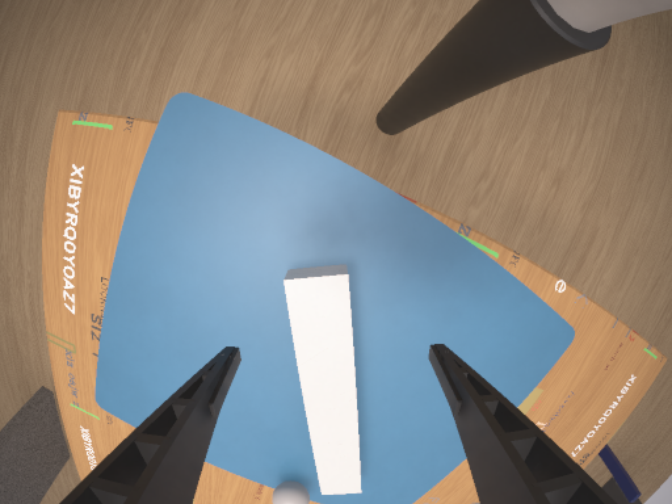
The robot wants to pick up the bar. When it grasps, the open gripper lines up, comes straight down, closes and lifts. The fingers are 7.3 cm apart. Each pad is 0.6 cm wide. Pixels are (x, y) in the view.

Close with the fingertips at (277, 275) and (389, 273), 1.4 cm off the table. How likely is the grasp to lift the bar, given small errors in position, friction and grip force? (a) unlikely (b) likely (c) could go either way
c
